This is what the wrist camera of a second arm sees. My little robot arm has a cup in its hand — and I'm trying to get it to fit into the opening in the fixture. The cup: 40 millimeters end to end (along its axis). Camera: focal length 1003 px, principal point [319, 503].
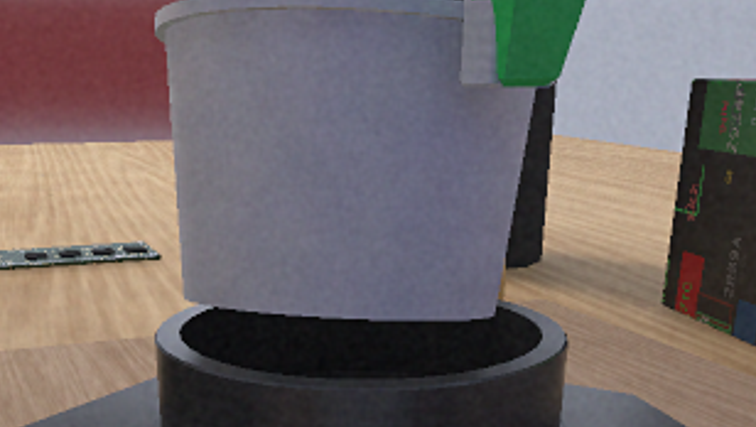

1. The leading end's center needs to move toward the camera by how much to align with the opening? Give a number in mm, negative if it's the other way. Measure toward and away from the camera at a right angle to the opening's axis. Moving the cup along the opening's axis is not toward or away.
-1.1

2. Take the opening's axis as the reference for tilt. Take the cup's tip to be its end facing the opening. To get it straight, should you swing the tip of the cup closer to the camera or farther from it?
farther

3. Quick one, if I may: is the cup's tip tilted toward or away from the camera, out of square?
Toward

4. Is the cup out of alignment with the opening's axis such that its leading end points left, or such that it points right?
Left

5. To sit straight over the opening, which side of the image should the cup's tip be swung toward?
Right
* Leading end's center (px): [339, 304]
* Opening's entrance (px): [359, 327]
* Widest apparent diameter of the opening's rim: 361 px
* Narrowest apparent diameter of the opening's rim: 90 px
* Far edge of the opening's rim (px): [358, 289]
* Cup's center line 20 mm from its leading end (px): [346, 172]
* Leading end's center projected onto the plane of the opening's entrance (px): [339, 328]
